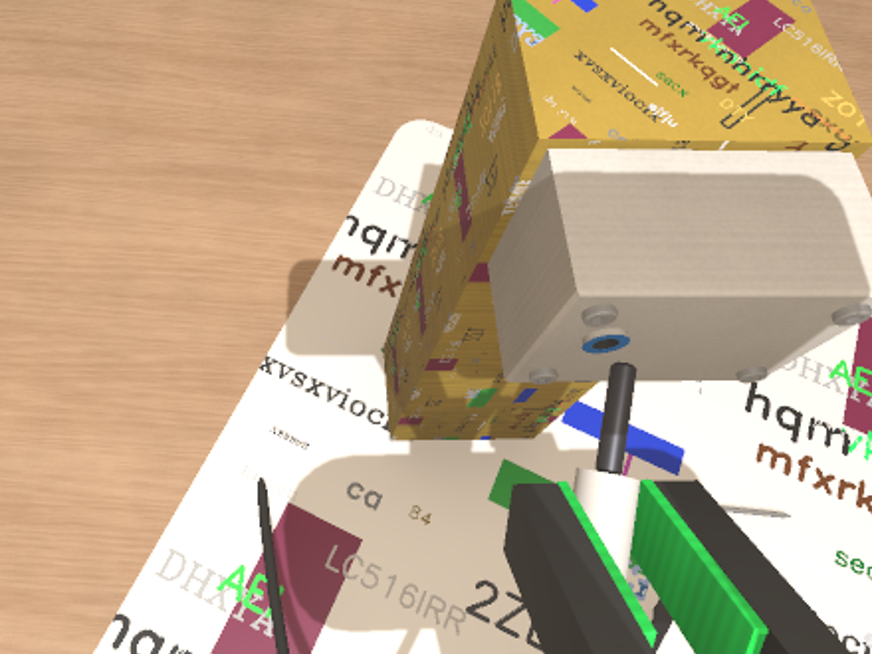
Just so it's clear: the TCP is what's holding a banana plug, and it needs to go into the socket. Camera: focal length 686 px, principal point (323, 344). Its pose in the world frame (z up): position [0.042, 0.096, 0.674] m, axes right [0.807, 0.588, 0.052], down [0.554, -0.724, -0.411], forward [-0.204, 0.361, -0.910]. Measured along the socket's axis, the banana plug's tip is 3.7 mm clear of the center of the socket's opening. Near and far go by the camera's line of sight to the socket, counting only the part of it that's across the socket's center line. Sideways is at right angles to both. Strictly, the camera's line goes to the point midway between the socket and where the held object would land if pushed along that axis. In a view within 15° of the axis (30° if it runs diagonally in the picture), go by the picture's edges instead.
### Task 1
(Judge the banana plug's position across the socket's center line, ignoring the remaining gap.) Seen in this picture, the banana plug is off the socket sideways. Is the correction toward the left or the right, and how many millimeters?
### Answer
Toward the left, 2 mm

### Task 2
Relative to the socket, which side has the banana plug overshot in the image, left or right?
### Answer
Right

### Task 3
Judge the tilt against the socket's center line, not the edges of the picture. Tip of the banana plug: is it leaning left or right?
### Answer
Right.

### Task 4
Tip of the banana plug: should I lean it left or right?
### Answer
Left.

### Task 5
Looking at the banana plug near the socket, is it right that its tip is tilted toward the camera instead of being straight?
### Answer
Yes

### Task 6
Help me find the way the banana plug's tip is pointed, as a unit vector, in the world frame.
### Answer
[-0.40, 0.87, 0.28]

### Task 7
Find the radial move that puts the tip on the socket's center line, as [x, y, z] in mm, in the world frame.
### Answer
[-1.7, -1.3, -0.4]

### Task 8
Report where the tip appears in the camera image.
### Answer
(624, 364)

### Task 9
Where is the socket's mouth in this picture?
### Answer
(605, 344)

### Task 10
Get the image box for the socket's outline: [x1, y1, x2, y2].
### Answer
[592, 338, 619, 349]

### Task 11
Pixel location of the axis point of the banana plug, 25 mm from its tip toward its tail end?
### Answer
(601, 518)

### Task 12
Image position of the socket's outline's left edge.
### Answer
(592, 346)

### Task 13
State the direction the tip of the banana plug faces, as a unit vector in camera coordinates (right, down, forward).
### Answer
[0.21, -0.97, 0.15]

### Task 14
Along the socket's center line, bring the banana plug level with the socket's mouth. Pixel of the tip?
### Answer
(619, 343)
